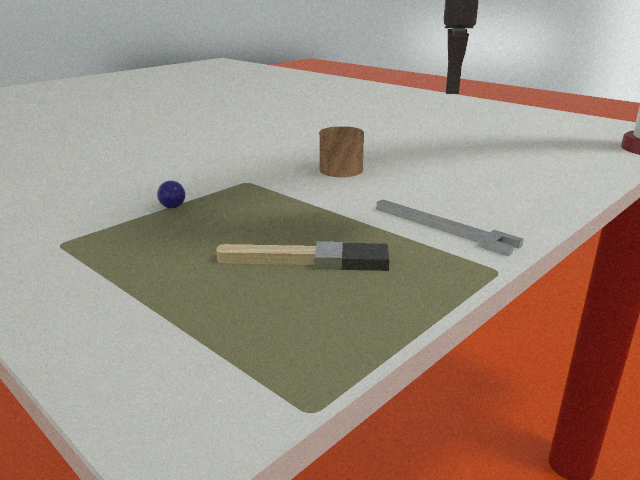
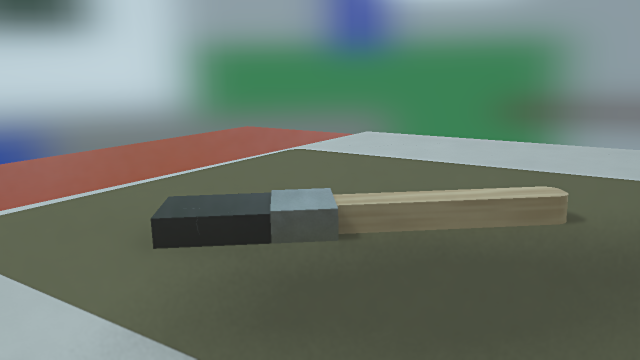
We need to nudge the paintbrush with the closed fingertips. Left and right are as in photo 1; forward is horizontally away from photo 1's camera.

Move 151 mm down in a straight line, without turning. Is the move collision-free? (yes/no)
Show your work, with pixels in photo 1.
Path of the gripper's tip: [452, 92] to [439, 230]
Height above the table: 149 mm to -2 mm
After 142 mm, a finger hits the wrench at [434, 221].
Answer: no
